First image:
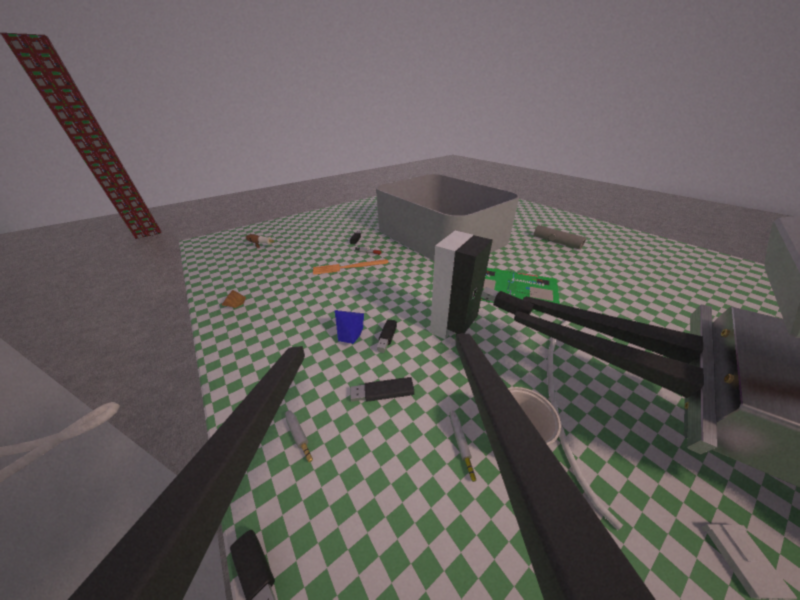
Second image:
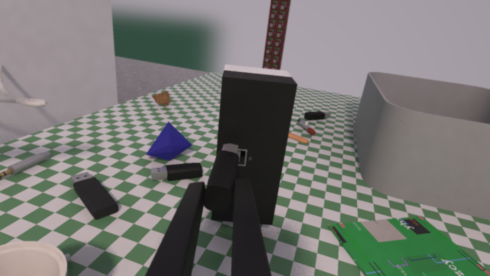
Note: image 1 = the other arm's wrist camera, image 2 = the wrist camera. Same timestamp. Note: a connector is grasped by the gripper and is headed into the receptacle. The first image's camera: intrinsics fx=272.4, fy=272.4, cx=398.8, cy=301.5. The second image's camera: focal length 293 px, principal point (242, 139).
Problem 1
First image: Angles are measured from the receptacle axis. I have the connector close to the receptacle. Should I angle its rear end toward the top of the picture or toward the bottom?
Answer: Top
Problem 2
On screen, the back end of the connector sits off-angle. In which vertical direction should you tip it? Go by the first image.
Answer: Up
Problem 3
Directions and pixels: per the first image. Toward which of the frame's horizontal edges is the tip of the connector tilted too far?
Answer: Toward the top edge
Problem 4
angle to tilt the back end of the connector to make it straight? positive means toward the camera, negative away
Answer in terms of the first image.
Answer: -2°
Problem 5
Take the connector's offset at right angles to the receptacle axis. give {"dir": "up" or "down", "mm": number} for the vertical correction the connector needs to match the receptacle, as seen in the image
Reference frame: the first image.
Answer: {"dir": "down", "mm": 3.7}
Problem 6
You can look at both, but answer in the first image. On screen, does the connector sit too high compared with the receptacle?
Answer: Yes
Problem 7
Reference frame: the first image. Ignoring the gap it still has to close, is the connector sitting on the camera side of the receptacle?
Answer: Yes
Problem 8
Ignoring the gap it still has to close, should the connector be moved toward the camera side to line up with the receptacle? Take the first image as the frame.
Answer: No
